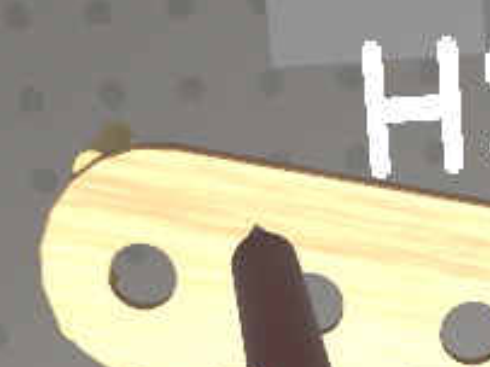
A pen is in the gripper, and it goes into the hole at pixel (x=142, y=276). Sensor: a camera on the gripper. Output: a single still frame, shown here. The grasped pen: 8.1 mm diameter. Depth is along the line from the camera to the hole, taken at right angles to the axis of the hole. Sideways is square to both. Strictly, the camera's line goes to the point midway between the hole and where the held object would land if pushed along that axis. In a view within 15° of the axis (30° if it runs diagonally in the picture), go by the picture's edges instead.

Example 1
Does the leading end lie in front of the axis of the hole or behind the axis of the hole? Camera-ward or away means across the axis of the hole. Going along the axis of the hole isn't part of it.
in front
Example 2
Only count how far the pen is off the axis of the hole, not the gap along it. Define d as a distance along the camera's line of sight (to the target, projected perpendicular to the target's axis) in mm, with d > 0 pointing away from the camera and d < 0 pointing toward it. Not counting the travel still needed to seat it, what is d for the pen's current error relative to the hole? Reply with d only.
-12.6
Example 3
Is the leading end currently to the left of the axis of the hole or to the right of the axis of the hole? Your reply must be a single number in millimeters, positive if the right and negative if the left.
11.5
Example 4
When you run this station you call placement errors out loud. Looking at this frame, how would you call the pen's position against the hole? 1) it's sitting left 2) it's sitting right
2
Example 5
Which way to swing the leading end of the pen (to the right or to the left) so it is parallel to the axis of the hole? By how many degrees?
right, 7°
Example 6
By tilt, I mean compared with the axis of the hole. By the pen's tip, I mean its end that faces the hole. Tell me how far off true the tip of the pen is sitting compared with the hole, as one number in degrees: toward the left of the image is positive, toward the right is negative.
7°
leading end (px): (256, 227)
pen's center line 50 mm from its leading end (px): (285, 353)
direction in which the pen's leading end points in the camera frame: [-0.17, -0.42, 0.89]
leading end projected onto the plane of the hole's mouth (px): (257, 224)
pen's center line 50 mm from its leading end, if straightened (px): (223, 353)
